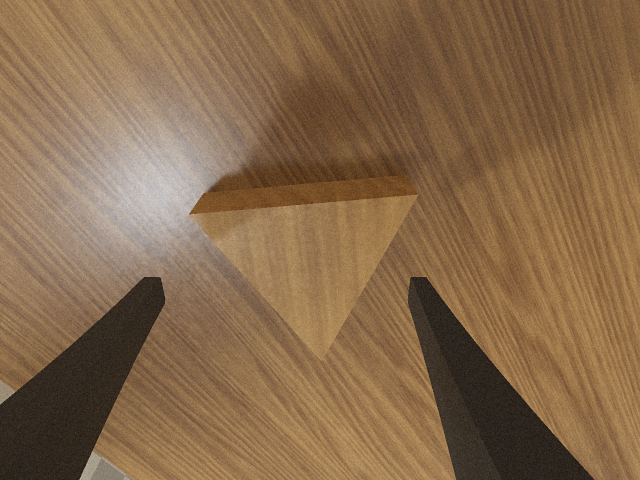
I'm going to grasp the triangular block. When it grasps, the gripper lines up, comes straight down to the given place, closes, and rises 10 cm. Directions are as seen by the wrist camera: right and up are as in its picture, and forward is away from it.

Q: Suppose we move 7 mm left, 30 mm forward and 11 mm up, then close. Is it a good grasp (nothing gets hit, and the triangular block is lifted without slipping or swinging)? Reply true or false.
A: false

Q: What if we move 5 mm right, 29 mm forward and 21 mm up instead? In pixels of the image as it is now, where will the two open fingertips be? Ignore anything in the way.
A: [207, 220] and [404, 220]

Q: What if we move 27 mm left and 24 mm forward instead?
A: [113, 279] and [317, 280]

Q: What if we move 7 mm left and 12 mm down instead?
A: [138, 329] and [383, 329]

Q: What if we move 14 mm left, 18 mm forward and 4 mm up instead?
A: [144, 270] and [356, 270]

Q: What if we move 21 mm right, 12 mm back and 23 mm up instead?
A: [227, 208] and [499, 208]

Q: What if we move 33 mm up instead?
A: [163, 176] and [408, 176]
